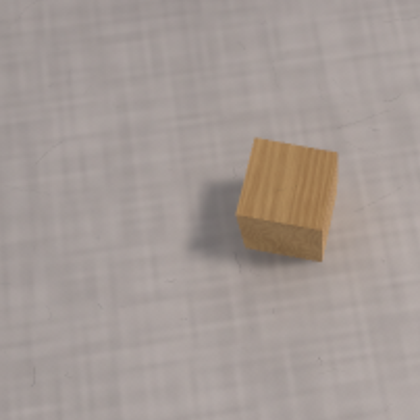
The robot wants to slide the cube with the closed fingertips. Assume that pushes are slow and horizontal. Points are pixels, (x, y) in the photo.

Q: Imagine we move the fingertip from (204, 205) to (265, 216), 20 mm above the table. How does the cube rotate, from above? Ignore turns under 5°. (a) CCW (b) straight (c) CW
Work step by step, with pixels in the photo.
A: In the photo, it goes mostly right.
The center of mass is at (289, 202).
The push's line passes below the center of mass.
Pushing right, below the center of mass, turns it counterclockwise.
Answer: a
